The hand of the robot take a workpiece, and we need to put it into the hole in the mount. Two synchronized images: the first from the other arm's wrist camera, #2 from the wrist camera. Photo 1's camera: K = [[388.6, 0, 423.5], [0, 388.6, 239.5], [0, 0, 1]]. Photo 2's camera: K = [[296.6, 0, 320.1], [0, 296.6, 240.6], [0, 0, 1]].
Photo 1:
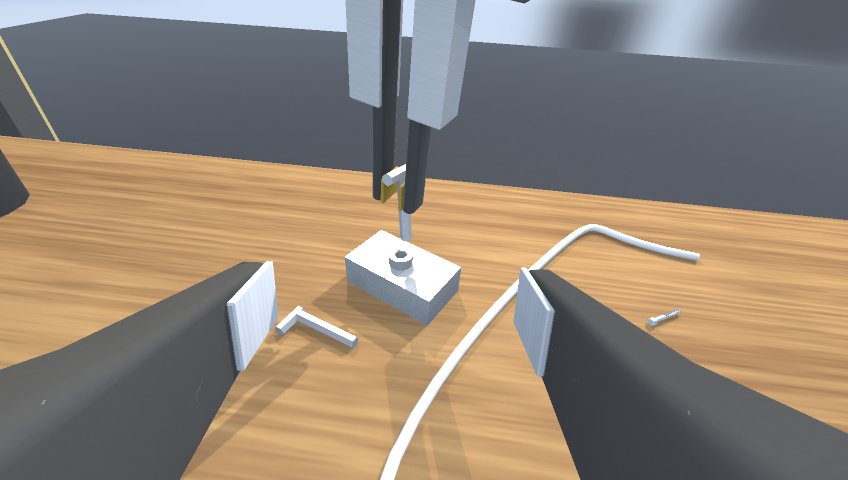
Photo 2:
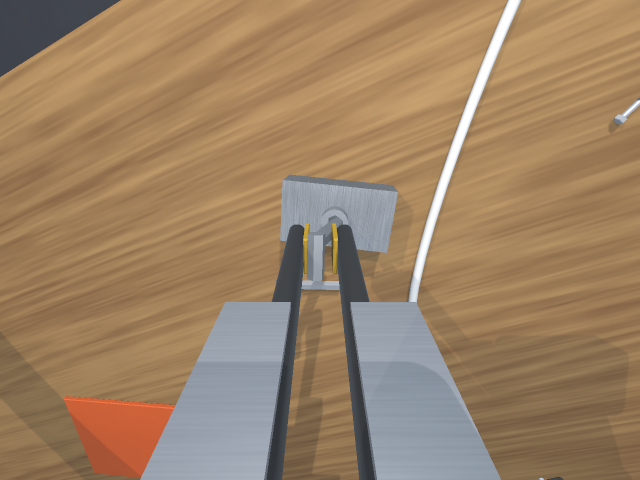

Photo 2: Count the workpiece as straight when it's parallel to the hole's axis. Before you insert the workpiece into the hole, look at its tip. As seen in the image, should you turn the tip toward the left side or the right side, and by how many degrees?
The left side, 10 degrees

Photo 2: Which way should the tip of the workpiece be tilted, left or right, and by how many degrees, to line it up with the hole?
Left, 10 degrees

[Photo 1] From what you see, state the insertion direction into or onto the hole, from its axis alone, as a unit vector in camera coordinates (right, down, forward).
[-0.04, 0.79, 0.61]

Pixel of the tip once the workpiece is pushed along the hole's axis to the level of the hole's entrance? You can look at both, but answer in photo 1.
(406, 252)

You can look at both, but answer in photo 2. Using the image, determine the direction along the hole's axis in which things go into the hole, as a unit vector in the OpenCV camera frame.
[0.10, -0.35, 0.93]

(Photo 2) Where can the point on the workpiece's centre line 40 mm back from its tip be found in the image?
(317, 241)

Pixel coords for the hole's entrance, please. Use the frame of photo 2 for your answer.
(334, 222)

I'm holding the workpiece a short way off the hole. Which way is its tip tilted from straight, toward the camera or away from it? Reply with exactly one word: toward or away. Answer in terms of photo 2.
away

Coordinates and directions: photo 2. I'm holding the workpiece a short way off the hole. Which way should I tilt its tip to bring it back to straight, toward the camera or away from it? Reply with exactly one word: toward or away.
toward

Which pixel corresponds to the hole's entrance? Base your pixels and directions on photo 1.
(400, 254)

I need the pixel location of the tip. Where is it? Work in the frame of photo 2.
(337, 223)

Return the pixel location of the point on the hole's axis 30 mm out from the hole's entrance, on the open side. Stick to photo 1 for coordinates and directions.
(401, 214)

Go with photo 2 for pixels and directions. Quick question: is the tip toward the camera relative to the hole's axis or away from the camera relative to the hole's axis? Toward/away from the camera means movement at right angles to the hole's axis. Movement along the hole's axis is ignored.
toward

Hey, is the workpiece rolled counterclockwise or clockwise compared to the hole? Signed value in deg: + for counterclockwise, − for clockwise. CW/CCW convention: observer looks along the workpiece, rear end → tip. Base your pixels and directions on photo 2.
5

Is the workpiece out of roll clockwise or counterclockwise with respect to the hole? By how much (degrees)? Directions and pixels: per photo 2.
counterclockwise, 5°

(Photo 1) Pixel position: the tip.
(406, 239)

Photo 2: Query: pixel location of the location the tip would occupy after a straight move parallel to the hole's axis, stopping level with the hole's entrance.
(338, 217)

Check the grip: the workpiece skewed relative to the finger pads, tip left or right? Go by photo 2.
right

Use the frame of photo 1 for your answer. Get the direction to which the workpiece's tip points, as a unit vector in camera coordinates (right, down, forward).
[0.03, 0.89, 0.46]

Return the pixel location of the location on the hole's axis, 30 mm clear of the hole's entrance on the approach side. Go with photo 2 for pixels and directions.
(331, 241)
